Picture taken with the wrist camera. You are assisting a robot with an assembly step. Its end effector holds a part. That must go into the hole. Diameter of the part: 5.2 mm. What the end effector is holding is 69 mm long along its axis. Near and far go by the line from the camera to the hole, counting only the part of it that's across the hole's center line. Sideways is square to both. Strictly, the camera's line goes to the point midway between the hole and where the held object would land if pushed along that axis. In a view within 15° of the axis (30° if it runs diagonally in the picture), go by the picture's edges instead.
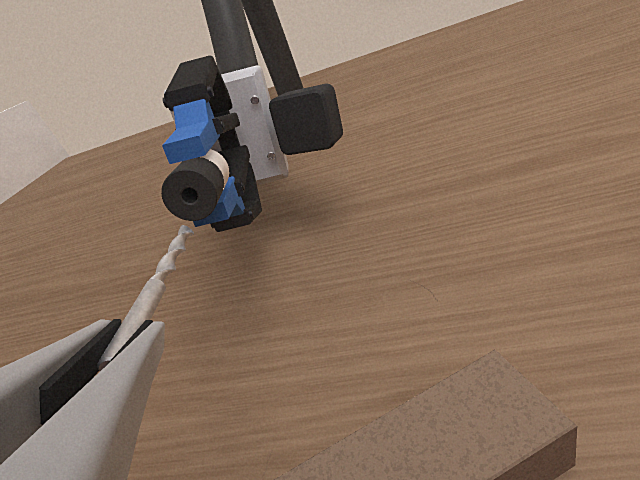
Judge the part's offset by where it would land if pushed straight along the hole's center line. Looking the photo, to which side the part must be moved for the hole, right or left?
Left
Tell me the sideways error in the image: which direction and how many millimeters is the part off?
Right, 5 mm
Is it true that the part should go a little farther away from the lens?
No
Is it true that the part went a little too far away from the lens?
Yes
